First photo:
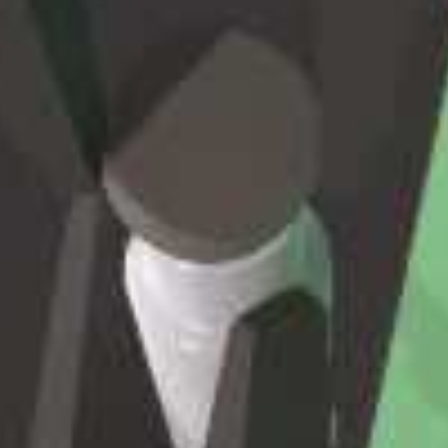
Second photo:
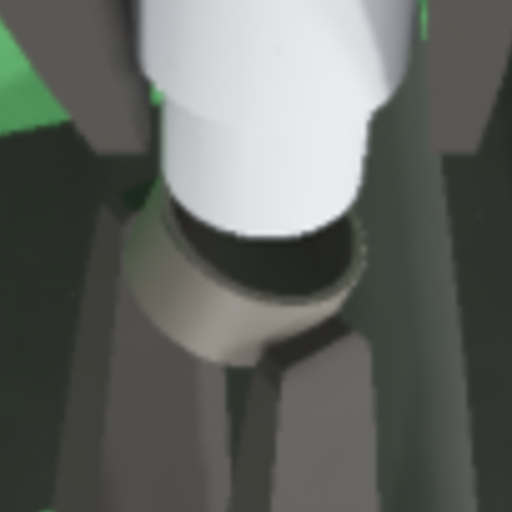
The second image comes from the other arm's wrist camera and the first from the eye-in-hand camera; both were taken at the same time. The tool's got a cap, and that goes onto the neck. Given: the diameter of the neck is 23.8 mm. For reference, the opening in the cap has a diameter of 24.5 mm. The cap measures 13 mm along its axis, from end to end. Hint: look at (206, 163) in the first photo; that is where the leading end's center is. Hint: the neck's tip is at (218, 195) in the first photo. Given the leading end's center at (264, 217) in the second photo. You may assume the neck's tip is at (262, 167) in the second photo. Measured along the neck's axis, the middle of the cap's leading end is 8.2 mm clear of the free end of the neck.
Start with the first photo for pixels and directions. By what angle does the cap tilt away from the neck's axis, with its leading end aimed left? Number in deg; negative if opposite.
10
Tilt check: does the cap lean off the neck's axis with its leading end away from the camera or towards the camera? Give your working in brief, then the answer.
Leading end at (206, 163)
10 mm back along its center line: (215, 141)
If it were straight, that would be at (199, 123)
The difference has a component of 17.7 px towards the camera
At about 6.61 px/mm, that's 17.7 / 6.61 = 2.7 mm
Its back end leans asin(2.7 / 10) = 16° that way, so its leading end points away from the camera
=> away
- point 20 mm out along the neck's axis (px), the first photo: (206, 117)
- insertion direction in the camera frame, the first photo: [-0.02, 0.42, 0.91]
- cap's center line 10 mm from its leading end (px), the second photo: (236, 265)
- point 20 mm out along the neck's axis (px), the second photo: (253, 275)
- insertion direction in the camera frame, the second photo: [0.14, -0.65, -0.75]
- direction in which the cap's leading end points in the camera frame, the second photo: [0.45, -0.58, -0.68]
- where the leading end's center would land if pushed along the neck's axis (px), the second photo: (268, 171)
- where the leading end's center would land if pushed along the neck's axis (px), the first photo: (210, 193)
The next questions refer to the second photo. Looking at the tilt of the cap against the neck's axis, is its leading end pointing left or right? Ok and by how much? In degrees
18° right
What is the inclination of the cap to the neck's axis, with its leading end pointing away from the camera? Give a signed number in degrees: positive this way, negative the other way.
-1
